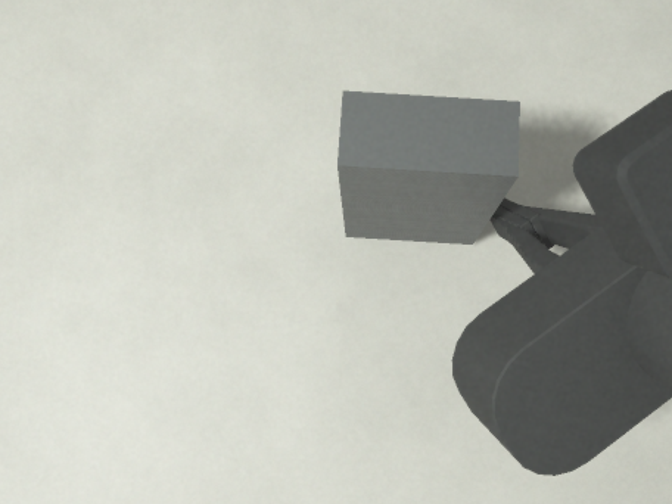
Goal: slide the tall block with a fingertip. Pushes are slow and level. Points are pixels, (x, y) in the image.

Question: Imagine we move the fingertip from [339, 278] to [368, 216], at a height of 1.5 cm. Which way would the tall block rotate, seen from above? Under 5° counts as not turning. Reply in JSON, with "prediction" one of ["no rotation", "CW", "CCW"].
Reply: {"prediction": "CW"}
